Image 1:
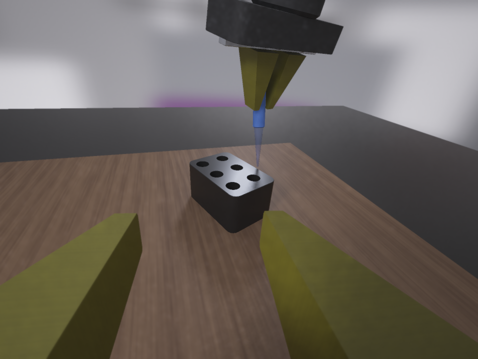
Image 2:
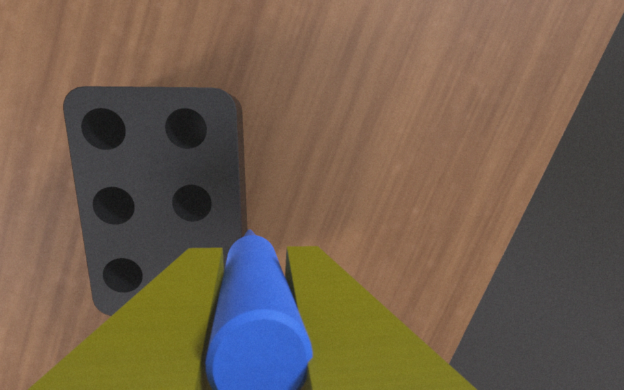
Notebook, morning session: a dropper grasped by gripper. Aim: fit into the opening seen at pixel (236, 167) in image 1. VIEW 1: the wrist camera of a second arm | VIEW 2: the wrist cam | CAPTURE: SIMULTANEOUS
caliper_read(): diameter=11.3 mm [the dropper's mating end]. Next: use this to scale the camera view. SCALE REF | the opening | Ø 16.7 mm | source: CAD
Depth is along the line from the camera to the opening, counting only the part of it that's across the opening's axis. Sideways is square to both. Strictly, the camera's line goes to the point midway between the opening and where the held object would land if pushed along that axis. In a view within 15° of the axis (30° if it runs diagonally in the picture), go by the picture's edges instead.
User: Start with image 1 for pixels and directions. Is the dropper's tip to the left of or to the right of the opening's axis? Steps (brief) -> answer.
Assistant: Tip at (257, 166), opening at (236, 167)
Gap along the axis ≈ 0.8 mm
Pushed straight in, it lands at (257, 167)
Its miss has a component of 20.6 px to the right
Scale that way ≈ 0.76 px/mm
Offset = 20.6 / 0.76 = 27.1 mm
Final answer: right
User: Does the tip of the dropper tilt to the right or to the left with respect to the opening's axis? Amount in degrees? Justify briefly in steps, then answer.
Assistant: Tip at (257, 166)
50 mm back along its center line: (258, 128)
If it were straight, that would be at (262, 129)
The difference has a component of 3.3 px to the left
At about 0.81 px/mm, that's 3.3 / 0.81 = 4.1 mm
Its back end leans asin(4.1 / 50) = 5° that way, so its tip points to the right
Final answer: right, 5 degrees
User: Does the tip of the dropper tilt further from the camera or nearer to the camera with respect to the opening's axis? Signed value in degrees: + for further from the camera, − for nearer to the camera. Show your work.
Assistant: If it were straight, the dropper would be seen about 63° from end-on
It's seen about 72° from end-on
Its back end leans 72 - 63 = 9° further from the camera, so its tip points nearer to the camera
Final answer: -9
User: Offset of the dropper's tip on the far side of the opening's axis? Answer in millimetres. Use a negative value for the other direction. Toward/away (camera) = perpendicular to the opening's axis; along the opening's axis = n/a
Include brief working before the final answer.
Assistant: Image 1: tip at (257, 166), opening at (236, 167)
Image 2: tip at (249, 231), opening at (192, 203)
Let g be the gap along the axis, d the offset away from image 1's camera, and s the offset to the right in image 1
s ≈ 27.2 mm
In image 1 it looks 3.2 mm out along the axis: 0.89 g + 0.46 d - 0.02 s = 3.2
In image 2 it looks -3.7 mm out along the axis: 0.3 g - 0.95 d + 0.1 s = -3.7
Solving: g = 0.6 mm, d = 7.0 mm
Final answer: 7.0
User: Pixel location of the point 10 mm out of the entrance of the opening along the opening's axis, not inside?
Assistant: (237, 160)
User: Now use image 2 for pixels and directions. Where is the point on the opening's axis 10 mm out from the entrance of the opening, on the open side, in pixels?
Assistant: (187, 209)
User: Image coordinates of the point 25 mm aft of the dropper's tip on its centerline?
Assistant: (250, 242)
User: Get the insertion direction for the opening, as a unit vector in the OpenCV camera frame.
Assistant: [-0.14, -0.23, 0.96]
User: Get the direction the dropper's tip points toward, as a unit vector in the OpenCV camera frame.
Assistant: [-0.19, -0.06, 0.98]
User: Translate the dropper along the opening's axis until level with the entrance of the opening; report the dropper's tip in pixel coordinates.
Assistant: (249, 231)
